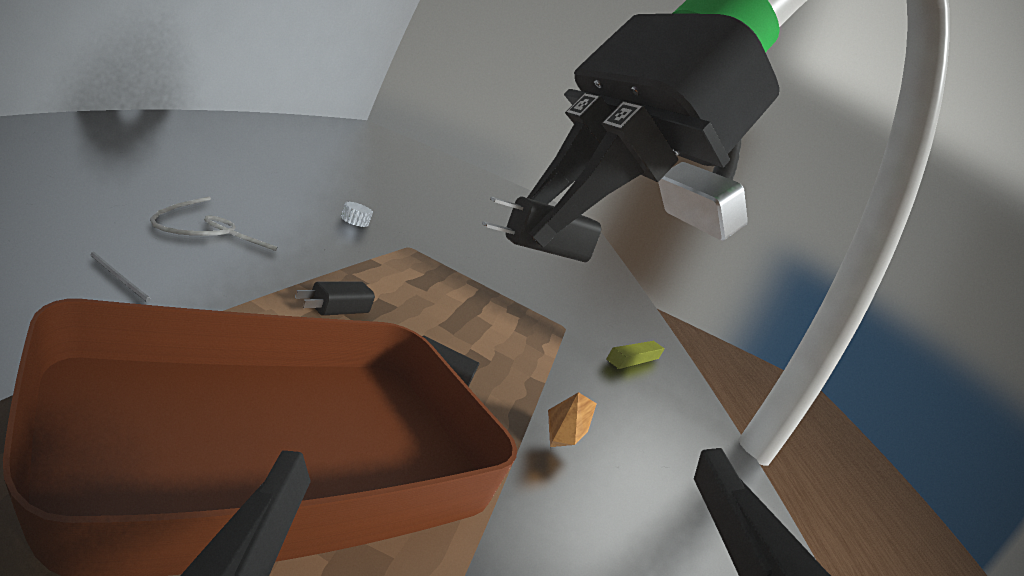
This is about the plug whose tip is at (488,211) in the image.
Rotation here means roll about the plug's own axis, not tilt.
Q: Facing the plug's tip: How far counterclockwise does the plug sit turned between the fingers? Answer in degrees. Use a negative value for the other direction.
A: +4
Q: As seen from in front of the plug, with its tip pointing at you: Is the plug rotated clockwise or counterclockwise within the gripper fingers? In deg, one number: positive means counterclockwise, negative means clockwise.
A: +4
